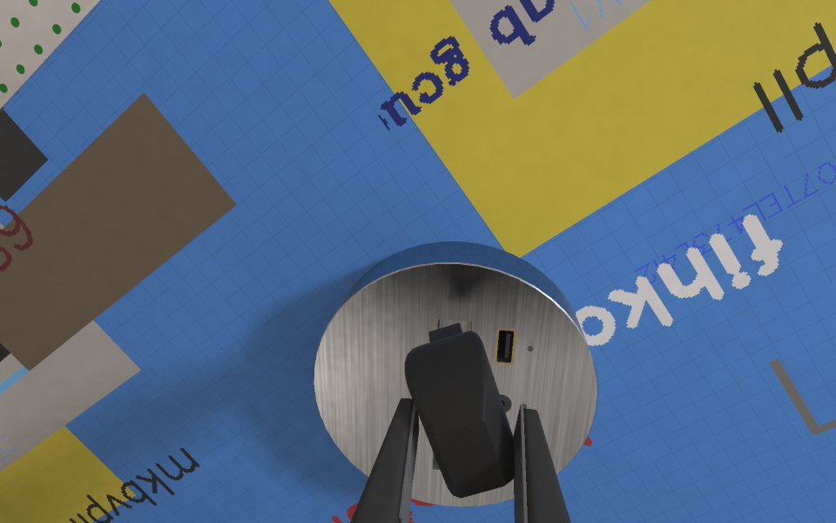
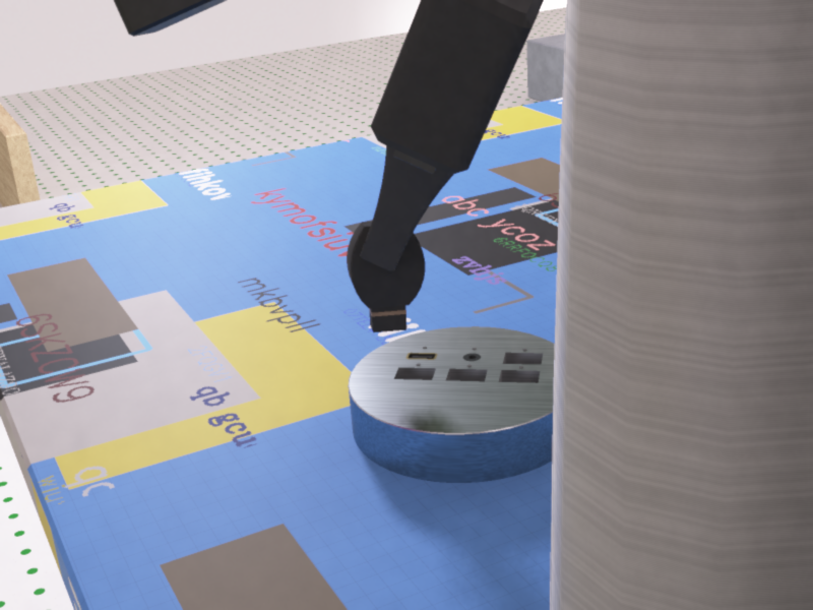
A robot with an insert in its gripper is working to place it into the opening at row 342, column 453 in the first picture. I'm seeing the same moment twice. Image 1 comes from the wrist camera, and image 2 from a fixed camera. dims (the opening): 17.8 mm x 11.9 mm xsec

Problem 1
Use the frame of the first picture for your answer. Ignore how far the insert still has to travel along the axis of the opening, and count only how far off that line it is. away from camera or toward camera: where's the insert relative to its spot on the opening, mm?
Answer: toward camera, 11 mm
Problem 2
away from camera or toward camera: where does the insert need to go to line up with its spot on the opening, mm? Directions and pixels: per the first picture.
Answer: away from camera, 11 mm
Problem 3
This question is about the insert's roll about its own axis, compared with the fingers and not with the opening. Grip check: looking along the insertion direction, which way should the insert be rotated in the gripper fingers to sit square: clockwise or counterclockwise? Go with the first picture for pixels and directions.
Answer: Clockwise
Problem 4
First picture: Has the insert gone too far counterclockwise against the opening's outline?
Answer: Yes
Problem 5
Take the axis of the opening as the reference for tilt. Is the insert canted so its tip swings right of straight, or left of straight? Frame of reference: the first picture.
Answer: Left
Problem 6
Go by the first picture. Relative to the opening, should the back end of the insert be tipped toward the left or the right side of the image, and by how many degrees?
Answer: Toward the left side, 8 degrees
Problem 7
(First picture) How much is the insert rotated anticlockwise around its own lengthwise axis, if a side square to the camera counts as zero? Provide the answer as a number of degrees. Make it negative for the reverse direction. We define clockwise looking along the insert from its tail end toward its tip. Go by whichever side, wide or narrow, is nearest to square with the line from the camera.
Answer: 8
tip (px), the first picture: [451, 347]
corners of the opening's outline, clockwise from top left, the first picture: [437, 319], [471, 321], [469, 365], [436, 363]
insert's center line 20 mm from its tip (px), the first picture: [457, 384]
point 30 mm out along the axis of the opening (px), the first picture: [449, 391]
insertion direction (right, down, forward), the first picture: [0.11, -0.34, 0.93]
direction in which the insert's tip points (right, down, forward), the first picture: [-0.03, -0.34, 0.94]
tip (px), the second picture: [388, 328]
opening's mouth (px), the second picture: [415, 373]
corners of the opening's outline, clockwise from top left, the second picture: [398, 367], [436, 368], [432, 380], [393, 379]
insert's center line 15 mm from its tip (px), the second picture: [386, 296]
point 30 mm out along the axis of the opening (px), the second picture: [410, 314]
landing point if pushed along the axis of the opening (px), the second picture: [391, 373]
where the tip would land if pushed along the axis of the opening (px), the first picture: [454, 315]
